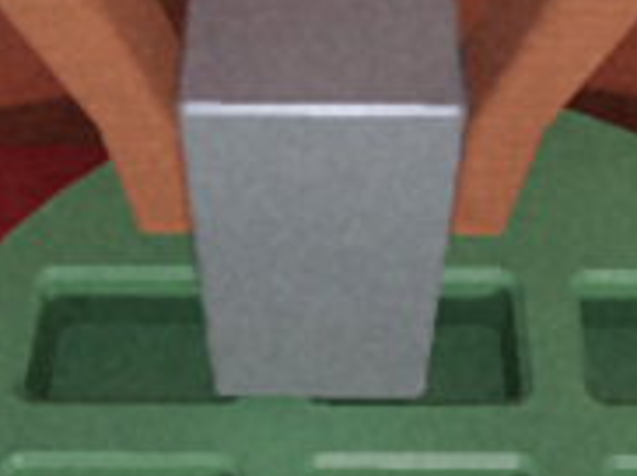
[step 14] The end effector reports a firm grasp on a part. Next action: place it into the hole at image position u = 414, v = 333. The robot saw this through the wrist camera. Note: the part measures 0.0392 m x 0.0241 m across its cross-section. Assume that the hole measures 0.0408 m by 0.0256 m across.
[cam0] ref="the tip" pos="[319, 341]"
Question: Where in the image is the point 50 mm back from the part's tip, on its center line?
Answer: [320, 180]

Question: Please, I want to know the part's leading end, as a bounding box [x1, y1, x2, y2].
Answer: [218, 291, 419, 394]

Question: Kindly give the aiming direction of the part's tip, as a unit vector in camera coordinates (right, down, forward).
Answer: [-0.02, 0.65, 0.76]

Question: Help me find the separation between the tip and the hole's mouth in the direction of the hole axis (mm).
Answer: 1.8 mm

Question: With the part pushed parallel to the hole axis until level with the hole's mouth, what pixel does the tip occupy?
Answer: [319, 345]

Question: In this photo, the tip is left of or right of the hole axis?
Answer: Left

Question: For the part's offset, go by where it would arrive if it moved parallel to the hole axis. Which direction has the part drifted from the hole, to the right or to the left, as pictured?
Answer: It has drifted to the left.

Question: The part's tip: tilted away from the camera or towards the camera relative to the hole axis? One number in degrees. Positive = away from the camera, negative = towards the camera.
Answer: -3.5

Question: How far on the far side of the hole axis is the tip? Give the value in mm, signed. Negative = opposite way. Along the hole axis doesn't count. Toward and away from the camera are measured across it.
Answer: -4.4

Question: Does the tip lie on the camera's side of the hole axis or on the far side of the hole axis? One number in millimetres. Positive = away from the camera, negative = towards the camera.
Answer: -4.4

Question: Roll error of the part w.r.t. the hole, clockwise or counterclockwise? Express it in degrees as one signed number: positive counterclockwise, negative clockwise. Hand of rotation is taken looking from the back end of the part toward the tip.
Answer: 0.0
